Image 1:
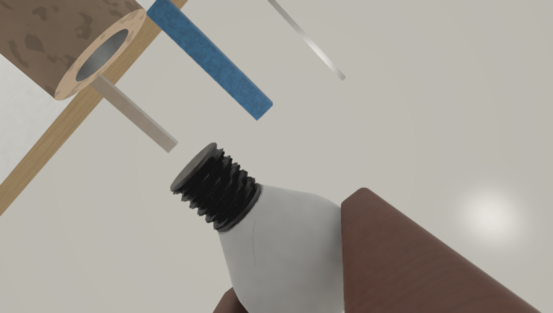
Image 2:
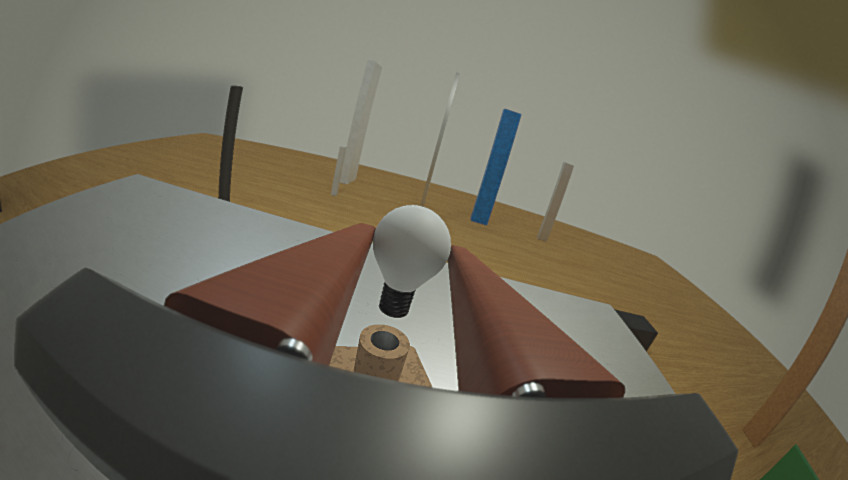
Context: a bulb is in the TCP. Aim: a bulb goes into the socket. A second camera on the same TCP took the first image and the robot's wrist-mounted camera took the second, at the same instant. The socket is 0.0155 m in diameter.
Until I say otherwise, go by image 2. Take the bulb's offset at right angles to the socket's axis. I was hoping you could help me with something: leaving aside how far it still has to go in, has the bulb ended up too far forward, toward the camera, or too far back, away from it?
forward
